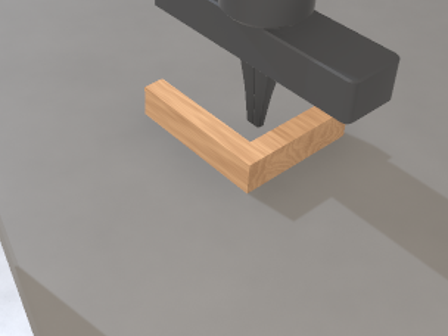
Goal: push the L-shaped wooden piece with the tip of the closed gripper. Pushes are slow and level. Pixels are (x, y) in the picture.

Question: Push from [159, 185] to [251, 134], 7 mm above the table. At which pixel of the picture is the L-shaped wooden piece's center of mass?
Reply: [242, 135]

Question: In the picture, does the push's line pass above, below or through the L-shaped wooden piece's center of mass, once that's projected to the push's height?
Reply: Through it

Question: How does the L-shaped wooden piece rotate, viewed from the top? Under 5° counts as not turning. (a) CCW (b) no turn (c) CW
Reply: b
